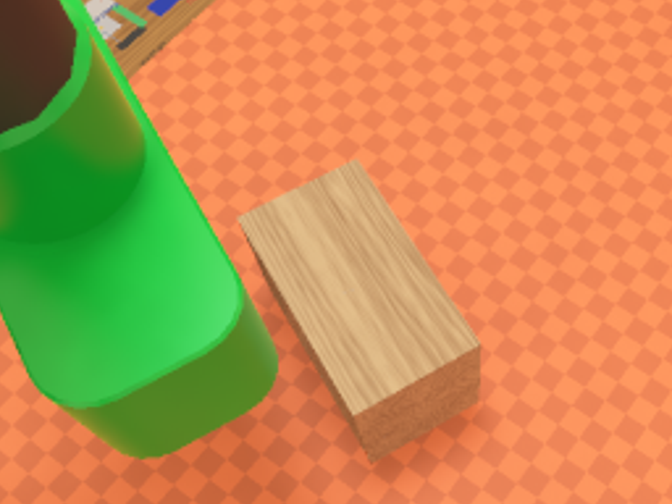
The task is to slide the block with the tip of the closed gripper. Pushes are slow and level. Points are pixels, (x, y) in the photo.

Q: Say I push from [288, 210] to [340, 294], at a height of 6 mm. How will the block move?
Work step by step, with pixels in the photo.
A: In the photo, it goes mostly down.
The center of mass is at [364, 314]. Projected to the push's height, it's at [370, 339].
The push's line passes through the center of mass.
Pushing down, through the center of mass, slides it with almost no turn.
Answer: It slides along with almost no turn.
